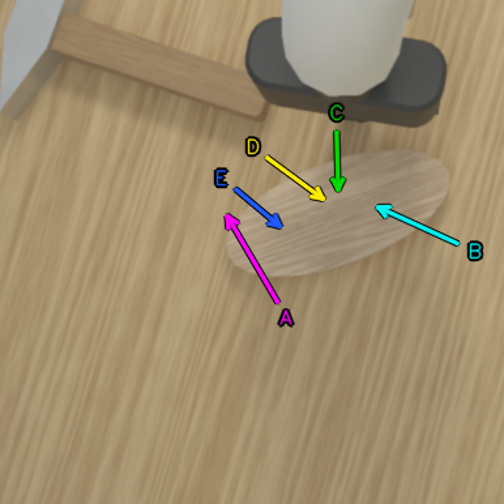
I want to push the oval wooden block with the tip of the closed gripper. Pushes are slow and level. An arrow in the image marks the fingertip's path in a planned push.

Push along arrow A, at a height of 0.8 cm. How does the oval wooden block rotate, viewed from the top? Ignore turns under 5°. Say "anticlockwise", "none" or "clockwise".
clockwise
